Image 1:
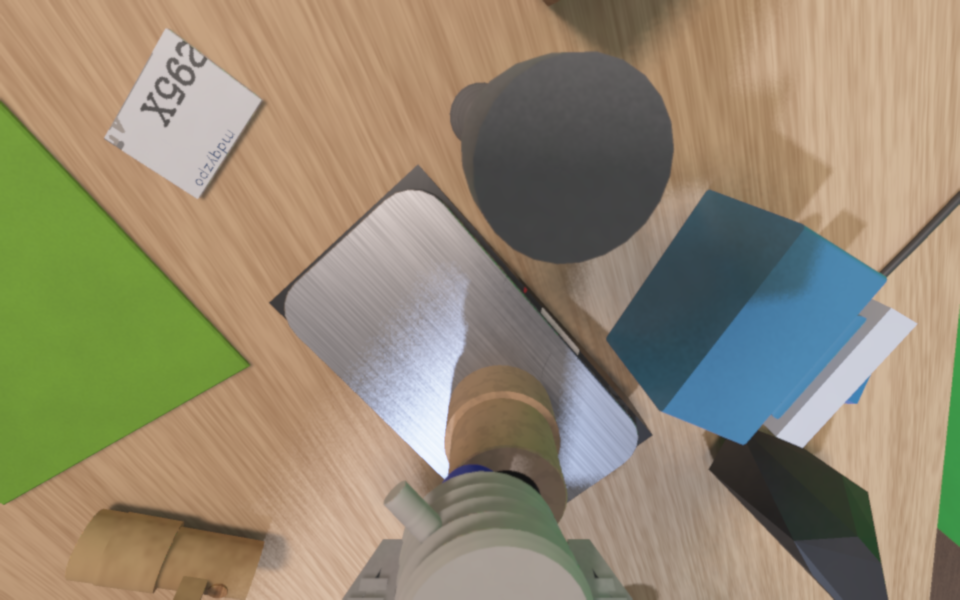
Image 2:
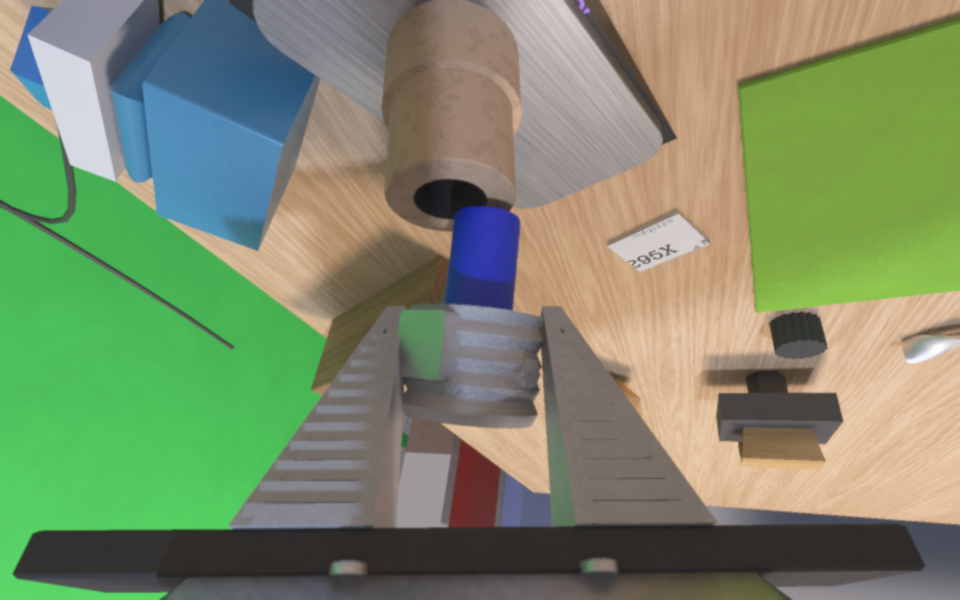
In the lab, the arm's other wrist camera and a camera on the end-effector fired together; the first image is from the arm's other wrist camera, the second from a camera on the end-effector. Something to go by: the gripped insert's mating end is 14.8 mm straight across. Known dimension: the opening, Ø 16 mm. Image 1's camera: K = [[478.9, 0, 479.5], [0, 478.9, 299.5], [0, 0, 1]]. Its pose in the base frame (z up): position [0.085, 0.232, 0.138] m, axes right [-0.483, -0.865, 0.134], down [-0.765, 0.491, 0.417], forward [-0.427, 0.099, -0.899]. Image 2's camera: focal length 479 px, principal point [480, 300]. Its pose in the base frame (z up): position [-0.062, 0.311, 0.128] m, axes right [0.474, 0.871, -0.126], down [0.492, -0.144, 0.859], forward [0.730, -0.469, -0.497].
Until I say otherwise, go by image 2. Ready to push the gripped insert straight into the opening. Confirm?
Not yet. Tilt the gripped insert's back end 6 deg right and 13 deg closer to the camera, pivoting on its tip. Move the gripped insert 8 mm left and 3 mm closer to the camera. Then slide it straight in.
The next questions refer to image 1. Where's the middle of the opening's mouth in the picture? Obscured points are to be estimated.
[506, 499]
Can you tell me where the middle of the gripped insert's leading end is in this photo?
[471, 495]
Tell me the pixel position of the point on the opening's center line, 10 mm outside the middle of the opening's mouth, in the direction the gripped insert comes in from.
[509, 531]
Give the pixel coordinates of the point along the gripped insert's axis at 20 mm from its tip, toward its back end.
[480, 545]
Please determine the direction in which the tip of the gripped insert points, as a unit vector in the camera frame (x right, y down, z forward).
[-0.10, -0.05, 0.99]
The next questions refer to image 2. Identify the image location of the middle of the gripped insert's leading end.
[487, 217]
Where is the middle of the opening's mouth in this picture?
[450, 200]
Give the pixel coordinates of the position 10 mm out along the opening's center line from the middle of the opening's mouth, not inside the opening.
[449, 241]
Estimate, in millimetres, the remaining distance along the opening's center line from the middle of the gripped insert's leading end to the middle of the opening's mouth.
2 mm
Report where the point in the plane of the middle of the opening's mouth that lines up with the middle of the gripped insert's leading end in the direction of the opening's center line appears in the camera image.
[487, 208]
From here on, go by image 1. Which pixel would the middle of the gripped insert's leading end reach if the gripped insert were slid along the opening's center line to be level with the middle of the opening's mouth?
[471, 488]
